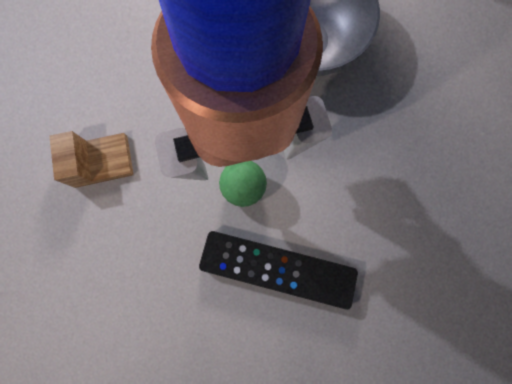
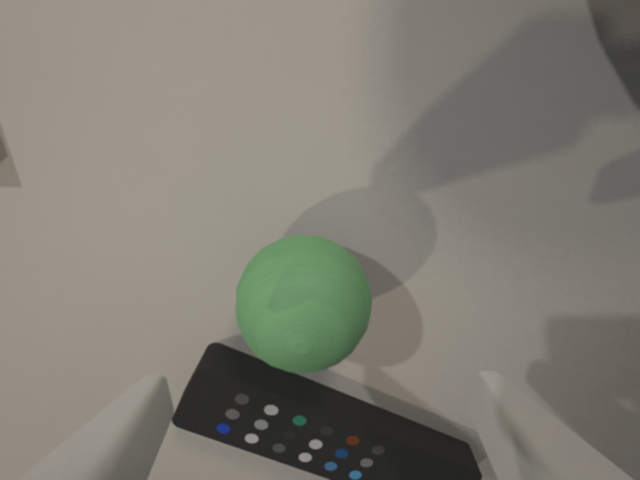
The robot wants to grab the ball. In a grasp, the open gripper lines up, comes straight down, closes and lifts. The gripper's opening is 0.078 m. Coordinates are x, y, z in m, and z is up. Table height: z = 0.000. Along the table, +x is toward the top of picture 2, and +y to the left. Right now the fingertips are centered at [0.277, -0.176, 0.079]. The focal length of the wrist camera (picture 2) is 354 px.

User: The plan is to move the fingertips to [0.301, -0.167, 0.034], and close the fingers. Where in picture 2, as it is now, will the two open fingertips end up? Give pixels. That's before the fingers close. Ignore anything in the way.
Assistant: [182, 240] and [408, 238]

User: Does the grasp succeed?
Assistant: No
